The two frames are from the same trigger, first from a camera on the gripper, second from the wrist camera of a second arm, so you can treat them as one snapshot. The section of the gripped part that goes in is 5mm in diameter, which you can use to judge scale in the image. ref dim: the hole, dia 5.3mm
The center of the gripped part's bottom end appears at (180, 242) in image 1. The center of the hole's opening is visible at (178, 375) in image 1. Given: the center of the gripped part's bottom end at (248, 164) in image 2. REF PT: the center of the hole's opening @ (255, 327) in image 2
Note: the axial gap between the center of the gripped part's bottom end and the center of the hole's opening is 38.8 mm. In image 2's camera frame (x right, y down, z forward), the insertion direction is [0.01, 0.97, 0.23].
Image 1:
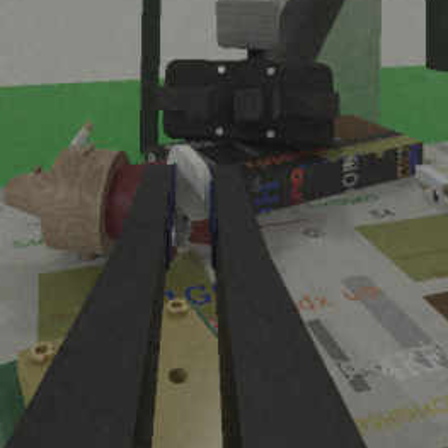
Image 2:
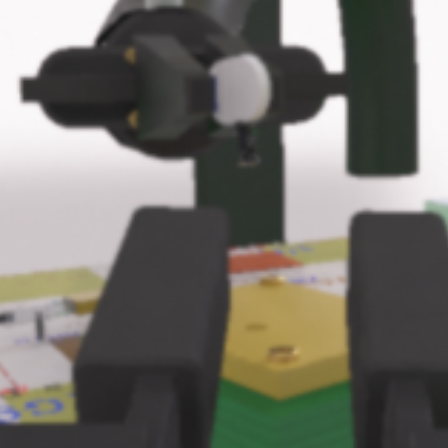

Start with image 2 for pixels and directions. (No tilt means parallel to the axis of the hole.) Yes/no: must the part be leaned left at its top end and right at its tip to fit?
no
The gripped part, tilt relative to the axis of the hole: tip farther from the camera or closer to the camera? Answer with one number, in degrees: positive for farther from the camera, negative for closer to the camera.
-7
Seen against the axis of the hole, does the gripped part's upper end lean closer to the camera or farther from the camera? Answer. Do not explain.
farther
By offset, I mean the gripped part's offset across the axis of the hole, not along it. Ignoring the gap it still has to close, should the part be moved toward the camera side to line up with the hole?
Yes
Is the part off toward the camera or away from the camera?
away from the camera
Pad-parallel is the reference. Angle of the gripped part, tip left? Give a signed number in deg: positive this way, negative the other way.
-6
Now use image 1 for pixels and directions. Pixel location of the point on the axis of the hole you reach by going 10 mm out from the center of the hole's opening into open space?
(178, 339)
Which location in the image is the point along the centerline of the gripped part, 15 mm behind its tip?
(187, 189)
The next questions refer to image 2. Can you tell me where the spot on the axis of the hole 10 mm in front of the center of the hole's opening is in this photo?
(254, 286)
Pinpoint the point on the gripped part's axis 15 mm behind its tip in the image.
(239, 100)
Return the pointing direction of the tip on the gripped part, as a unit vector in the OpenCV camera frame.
[0.14, 0.98, 0.12]
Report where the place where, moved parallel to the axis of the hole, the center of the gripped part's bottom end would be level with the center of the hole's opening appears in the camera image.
(252, 322)
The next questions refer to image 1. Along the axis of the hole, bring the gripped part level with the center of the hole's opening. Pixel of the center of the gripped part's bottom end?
(177, 388)
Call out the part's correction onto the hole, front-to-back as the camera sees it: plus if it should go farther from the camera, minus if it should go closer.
+4.4 mm
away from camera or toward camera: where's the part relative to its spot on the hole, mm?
toward camera, 4.4 mm
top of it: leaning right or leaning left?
right
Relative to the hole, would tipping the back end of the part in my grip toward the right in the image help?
No
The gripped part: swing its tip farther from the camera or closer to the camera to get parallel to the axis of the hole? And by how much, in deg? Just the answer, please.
8 degrees closer
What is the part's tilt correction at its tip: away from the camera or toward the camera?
The tip needs 8° toward the camera.
